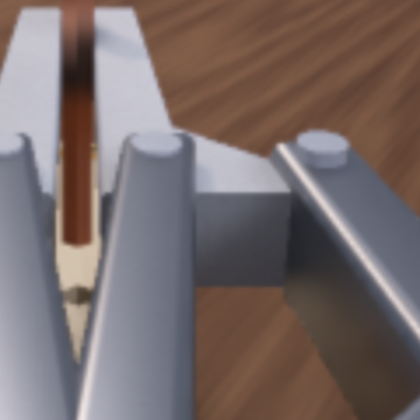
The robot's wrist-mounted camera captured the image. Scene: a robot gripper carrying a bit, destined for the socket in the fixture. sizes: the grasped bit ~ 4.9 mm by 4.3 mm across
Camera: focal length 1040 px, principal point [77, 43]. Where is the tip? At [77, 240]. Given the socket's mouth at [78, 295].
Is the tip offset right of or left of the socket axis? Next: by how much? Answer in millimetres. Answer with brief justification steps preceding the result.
Tip at [77, 240], socket at [78, 295]
Gap along the axis ≈ 7.7 mm
Pushed straight in, it lands at [77, 287]
Its miss has a component of 0.8 px left
Scale that way ≈ 7.08 px/mm
Offset = 0.8 / 7.08 = 0.1 mm
So: 0.1 mm left
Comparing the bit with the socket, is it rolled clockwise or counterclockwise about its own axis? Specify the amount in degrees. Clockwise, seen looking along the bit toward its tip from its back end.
Can't tell exactly from this view: probably between 35° clockwise and 6° counterclockwise. A closer look or another angle would help.
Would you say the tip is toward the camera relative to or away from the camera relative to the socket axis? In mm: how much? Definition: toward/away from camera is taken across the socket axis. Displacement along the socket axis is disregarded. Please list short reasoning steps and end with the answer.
Tip at [77, 240], socket at [78, 295]
Gap along the axis ≈ 7.7 mm
Pushed straight in, it lands at [77, 287]
Its miss has a component of 7.9 px away from the camera
Scale that way ≈ 4.04 px/mm
Offset = 7.9 / 4.04 = 2.0 mm
So: 2.0 mm away
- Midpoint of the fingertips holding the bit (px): [77, 43]
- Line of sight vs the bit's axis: 59°
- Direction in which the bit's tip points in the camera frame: [0.00, 0.94, 0.35]
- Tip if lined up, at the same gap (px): [78, 247]
